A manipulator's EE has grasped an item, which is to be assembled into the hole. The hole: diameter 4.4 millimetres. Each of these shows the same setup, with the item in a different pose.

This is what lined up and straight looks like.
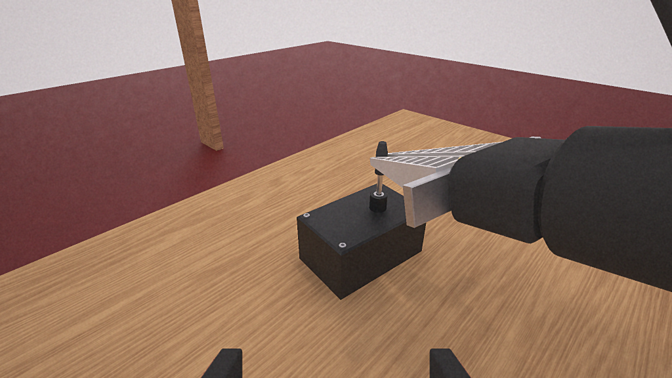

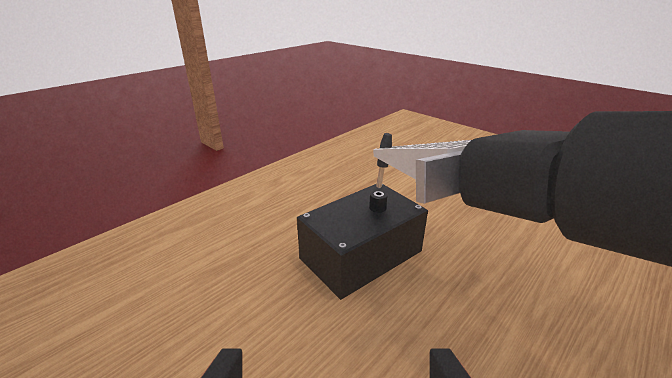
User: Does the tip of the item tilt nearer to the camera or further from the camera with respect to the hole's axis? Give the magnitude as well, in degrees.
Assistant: 4.4° nearer
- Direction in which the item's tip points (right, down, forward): [-0.10, 0.88, 0.46]
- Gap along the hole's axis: 4.8 mm

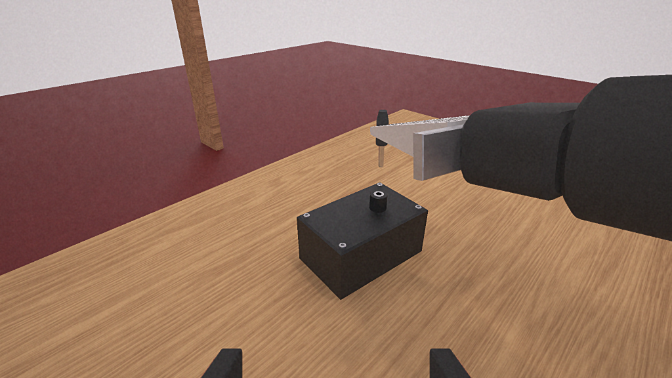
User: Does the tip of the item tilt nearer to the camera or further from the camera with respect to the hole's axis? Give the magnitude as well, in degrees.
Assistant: 1.4° further
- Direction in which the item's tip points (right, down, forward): [0.03, 0.85, 0.53]
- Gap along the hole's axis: 23.2 mm

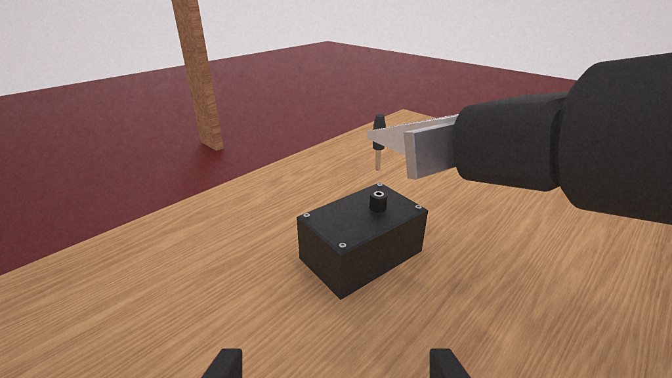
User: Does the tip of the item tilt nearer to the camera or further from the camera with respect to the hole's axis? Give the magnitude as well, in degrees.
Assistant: 3.6° further
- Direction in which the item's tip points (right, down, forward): [0.03, 0.82, 0.57]
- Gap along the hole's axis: 21.2 mm

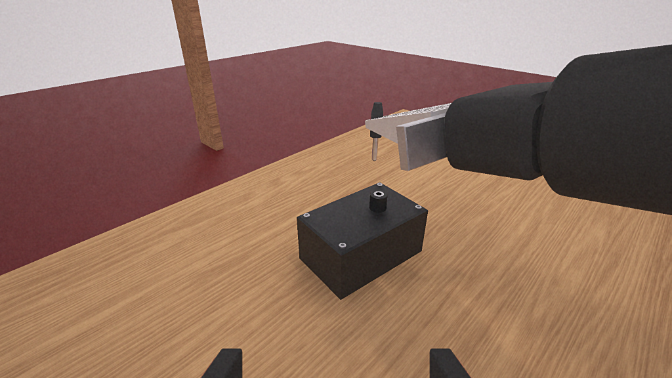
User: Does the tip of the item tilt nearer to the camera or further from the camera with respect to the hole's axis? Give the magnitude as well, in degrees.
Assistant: 6.0° nearer
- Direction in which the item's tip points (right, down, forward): [-0.02, 0.91, 0.42]
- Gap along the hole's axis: 25.6 mm

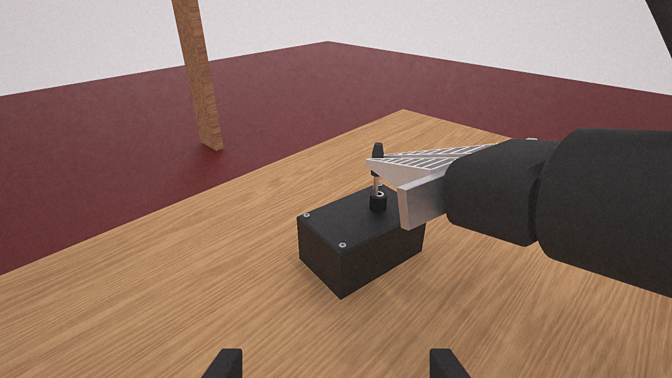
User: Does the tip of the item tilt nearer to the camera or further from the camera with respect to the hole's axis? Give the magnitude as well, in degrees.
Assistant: 0.0°
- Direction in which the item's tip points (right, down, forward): [0.00, 0.86, 0.52]
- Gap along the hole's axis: 0.1 mm

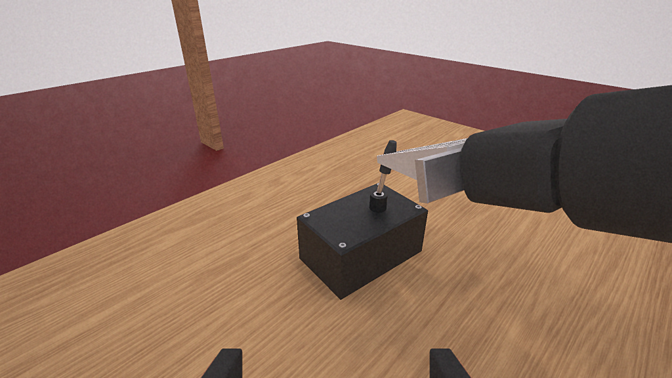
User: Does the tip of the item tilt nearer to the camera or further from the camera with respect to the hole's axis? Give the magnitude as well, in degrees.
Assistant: 2.8° nearer
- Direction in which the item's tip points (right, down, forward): [-0.17, 0.86, 0.49]
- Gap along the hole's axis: 1.2 mm
